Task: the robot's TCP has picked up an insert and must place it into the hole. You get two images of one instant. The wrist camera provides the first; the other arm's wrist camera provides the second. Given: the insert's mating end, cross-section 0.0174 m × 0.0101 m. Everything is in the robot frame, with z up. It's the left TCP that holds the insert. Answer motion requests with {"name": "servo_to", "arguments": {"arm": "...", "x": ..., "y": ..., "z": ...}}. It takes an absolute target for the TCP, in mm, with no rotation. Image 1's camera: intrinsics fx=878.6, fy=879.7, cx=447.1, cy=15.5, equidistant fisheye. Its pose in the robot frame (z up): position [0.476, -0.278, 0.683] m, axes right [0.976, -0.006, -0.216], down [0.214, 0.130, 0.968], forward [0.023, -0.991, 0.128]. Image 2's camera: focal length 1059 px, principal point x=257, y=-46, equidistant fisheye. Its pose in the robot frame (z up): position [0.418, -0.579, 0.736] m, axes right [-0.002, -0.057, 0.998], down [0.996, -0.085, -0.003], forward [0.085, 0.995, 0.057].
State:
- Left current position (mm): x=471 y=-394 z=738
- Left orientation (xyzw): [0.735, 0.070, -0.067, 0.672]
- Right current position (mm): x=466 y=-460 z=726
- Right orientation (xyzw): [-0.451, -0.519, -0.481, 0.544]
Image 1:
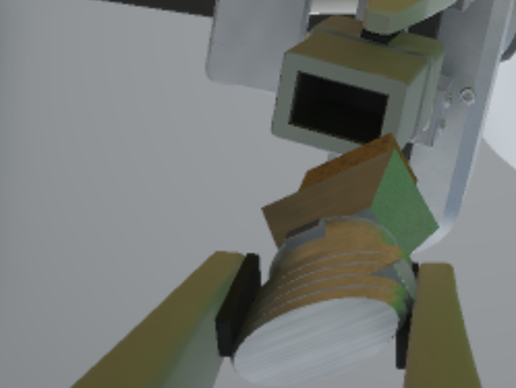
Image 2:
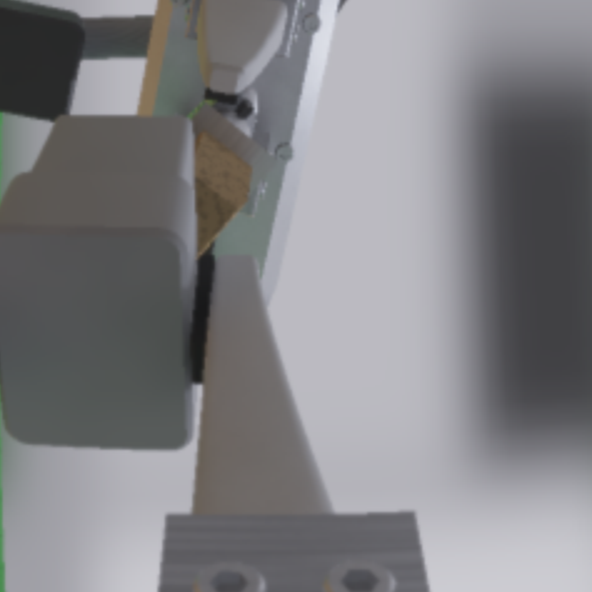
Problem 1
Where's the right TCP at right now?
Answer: x=466 y=-460 z=726

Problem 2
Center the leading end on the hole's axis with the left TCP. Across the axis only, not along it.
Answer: {"name": "servo_to", "arguments": {"arm": "left", "x": 462, "y": -395, "z": 731}}
